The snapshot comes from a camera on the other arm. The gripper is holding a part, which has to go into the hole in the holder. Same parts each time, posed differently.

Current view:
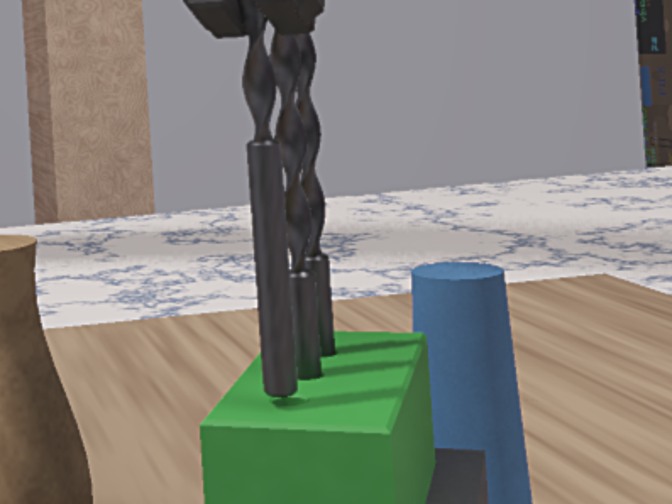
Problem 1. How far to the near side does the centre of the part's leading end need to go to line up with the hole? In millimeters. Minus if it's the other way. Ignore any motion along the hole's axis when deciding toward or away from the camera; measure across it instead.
-3

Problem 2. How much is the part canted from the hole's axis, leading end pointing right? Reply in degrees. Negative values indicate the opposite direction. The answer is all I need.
0

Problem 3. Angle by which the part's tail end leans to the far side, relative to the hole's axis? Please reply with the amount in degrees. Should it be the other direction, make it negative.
0

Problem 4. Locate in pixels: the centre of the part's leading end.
(280, 393)

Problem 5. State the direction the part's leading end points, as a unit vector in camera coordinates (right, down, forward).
[0.07, 1.00, -0.02]

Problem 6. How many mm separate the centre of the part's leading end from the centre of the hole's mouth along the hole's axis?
2 mm

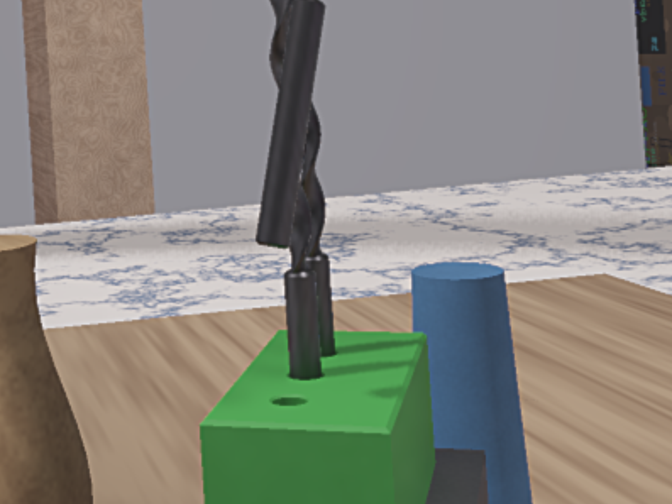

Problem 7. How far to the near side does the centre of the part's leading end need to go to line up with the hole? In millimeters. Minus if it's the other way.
-3

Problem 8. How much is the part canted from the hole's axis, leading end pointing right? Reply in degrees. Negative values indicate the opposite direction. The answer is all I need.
-12

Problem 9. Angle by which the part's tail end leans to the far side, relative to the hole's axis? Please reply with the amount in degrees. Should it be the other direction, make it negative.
9

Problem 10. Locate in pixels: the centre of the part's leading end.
(271, 247)

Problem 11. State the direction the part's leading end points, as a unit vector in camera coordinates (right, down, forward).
[-0.17, 0.97, -0.14]

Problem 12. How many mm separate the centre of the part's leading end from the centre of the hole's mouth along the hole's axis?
19 mm

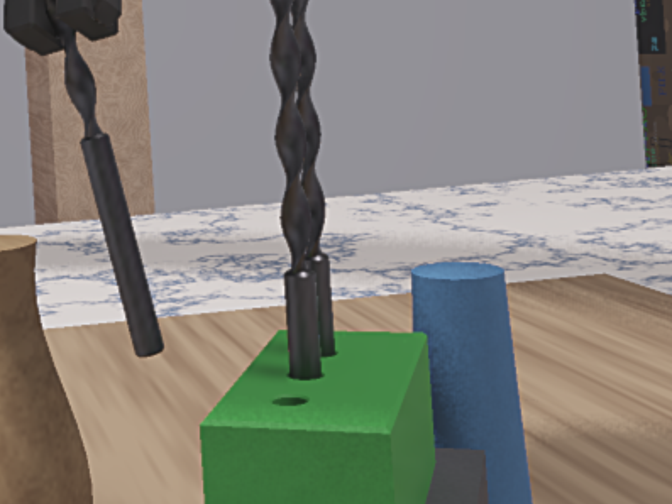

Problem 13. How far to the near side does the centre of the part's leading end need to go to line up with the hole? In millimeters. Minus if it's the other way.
16

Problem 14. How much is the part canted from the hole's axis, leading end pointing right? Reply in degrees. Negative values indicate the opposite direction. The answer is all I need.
11

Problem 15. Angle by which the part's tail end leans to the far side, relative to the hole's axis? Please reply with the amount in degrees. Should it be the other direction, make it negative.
2

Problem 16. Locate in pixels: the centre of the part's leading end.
(150, 353)

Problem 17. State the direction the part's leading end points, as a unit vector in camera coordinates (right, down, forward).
[0.25, 0.96, -0.07]

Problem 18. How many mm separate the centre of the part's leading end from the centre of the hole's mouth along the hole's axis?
2 mm
